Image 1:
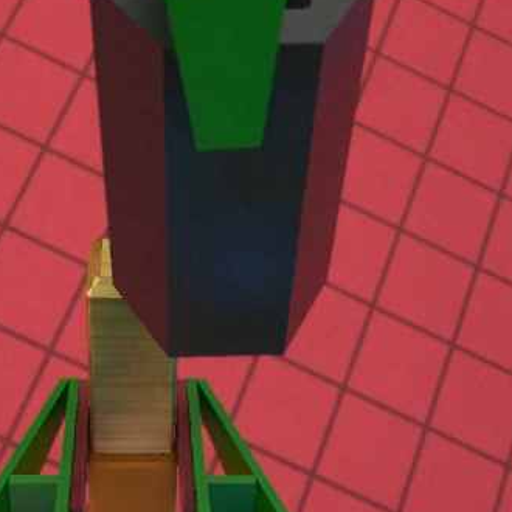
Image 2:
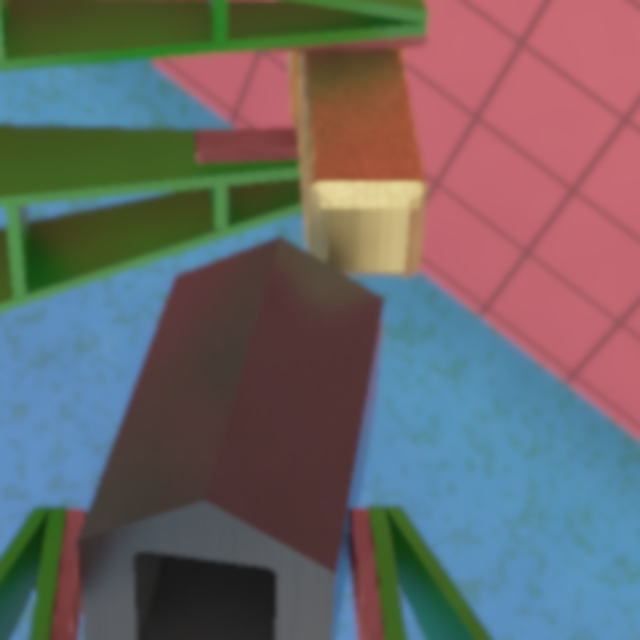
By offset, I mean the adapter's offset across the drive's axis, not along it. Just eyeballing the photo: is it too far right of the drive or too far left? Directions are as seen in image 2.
It's too far left.

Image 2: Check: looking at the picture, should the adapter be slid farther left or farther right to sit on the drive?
Farther right

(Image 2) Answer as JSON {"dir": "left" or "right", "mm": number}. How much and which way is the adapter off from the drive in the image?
{"dir": "left", "mm": 10.8}

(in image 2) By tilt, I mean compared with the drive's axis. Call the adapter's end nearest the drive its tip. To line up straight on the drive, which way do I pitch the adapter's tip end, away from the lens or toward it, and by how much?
Toward the lens, 4°

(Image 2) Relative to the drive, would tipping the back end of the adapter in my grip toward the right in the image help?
Yes

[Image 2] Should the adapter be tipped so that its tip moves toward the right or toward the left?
Its tip should move toward the left.

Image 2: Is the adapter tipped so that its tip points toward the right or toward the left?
Its tip points toward the right.

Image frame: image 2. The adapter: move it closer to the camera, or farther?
Closer

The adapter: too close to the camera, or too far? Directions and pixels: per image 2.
Too far

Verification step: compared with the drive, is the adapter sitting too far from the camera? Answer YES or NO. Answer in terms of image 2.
YES
